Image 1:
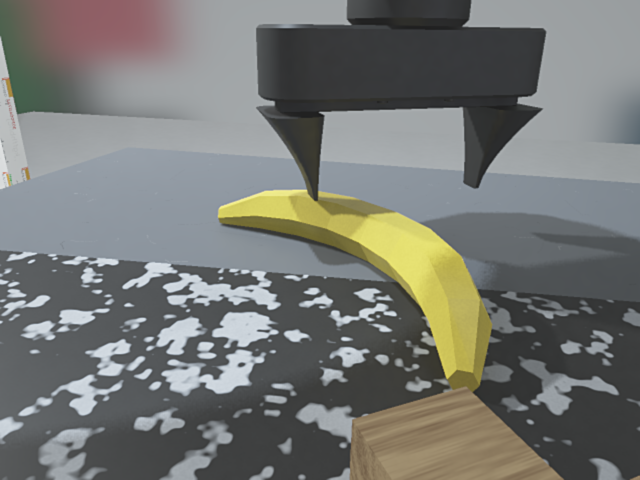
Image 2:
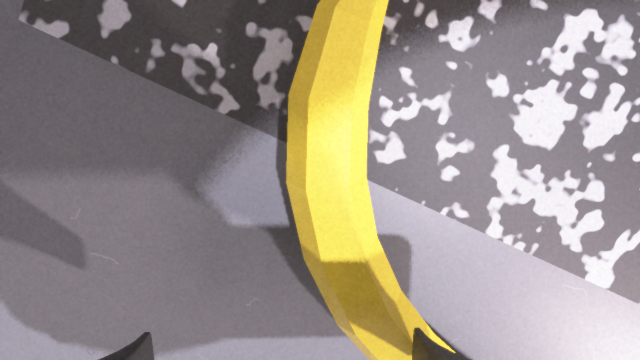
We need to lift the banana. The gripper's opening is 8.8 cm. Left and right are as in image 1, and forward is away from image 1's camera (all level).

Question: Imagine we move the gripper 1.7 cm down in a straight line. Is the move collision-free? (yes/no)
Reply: no
